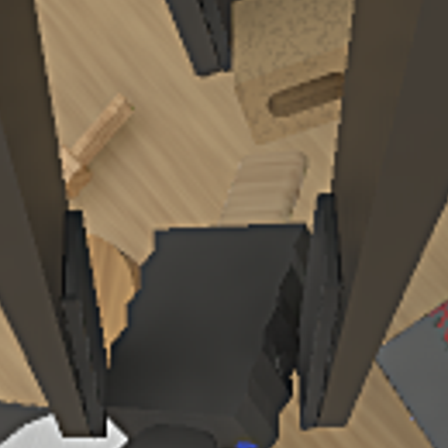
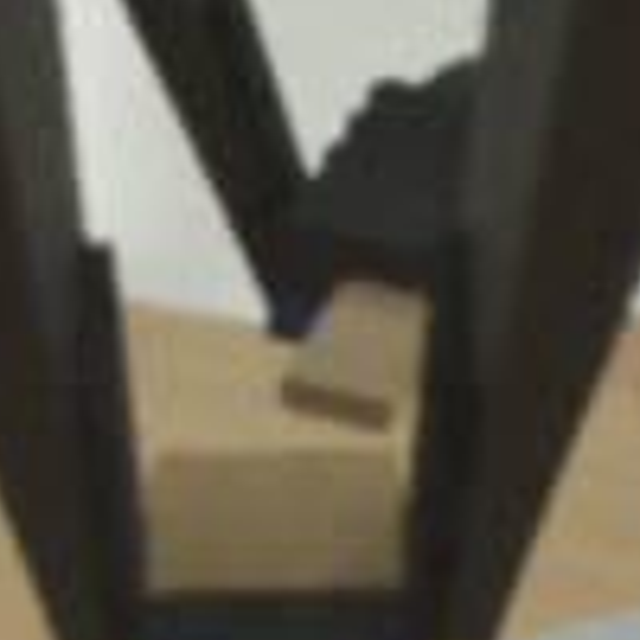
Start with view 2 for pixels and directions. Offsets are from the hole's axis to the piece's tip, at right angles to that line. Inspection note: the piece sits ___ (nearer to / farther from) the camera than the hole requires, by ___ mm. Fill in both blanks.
Nearer to, 2 mm
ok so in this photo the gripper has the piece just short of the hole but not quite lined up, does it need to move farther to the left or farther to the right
farther to the left
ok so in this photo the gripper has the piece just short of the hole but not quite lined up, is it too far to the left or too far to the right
too far to the right
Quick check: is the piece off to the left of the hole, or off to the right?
It's off to the right.
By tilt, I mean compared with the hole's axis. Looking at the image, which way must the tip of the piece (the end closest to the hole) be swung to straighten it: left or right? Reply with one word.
right
